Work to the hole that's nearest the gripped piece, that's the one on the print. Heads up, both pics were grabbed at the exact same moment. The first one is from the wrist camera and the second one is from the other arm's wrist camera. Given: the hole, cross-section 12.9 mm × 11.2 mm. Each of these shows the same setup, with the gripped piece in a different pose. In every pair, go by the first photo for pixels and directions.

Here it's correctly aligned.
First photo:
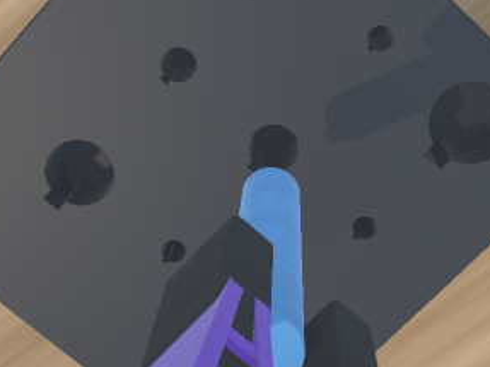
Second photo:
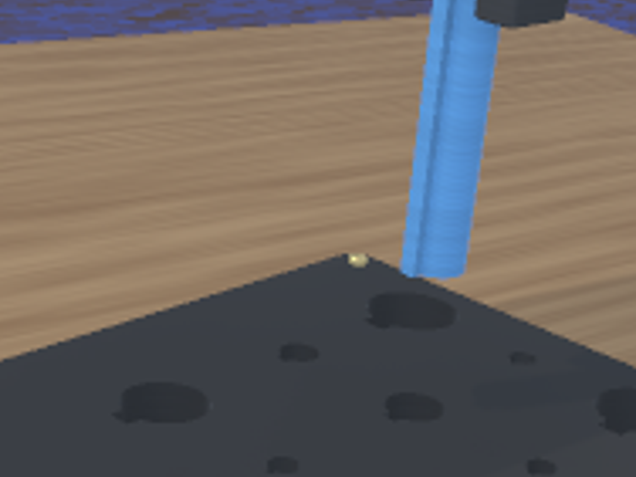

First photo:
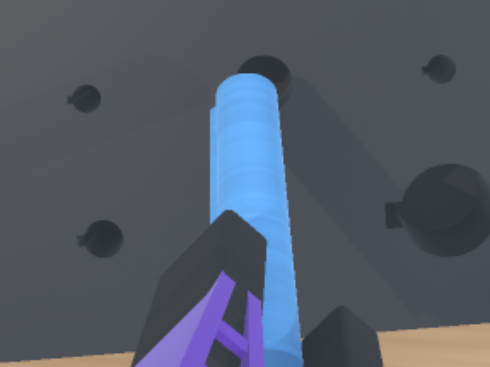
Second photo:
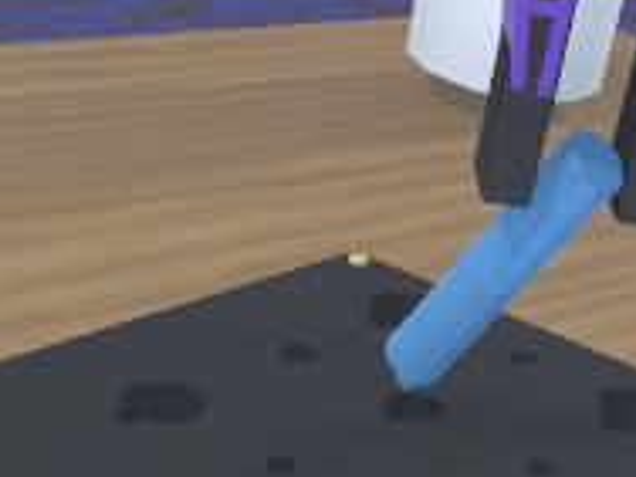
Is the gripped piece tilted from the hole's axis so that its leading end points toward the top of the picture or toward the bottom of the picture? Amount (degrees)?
32.6° up
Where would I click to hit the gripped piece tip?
(246, 96)
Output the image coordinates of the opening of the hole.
(263, 84)
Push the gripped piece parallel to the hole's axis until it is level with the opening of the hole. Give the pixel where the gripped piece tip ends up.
(248, 86)
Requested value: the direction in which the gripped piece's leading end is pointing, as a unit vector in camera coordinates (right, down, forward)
[-0.07, -0.66, 0.75]
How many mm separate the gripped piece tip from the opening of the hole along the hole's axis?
10.1 mm
